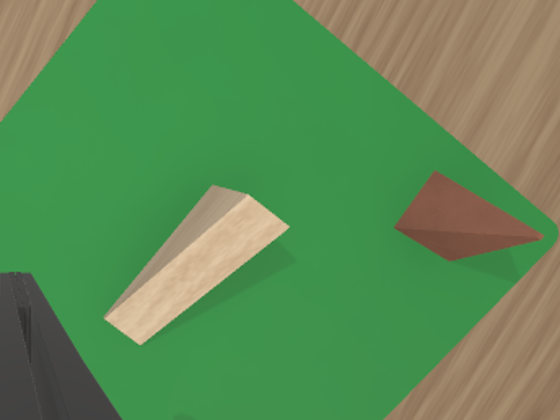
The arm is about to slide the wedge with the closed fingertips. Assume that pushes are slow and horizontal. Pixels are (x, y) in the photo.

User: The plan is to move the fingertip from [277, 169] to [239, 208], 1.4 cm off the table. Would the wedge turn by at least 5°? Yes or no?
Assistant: No
